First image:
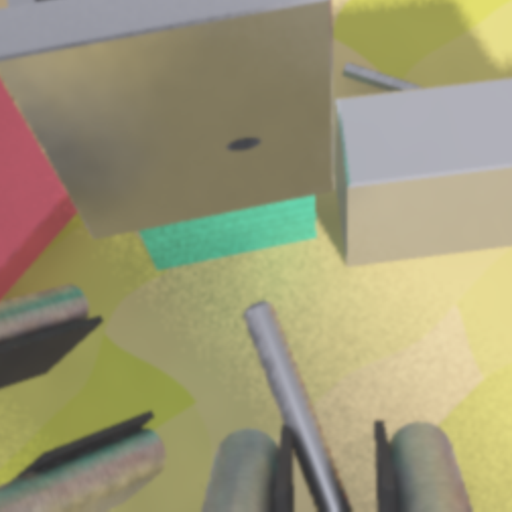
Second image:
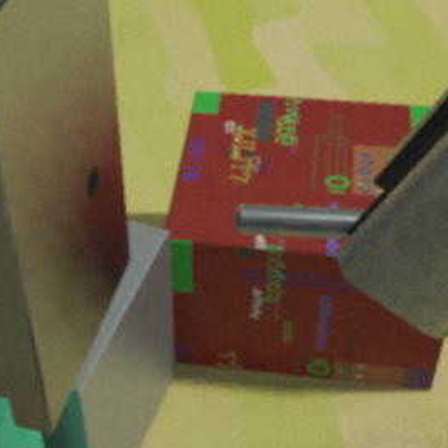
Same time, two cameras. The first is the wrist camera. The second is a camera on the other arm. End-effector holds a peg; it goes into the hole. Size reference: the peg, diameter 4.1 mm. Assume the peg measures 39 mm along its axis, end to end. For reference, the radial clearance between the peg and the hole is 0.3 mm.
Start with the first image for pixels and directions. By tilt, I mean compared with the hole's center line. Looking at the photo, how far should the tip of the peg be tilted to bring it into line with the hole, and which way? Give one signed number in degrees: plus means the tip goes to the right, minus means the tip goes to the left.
11°

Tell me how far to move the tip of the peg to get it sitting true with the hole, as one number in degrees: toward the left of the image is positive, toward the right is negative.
-11°

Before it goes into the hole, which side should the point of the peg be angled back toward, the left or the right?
It should be angled back toward the right.

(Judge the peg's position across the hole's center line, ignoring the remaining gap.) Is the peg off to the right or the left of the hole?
It's off to the left.
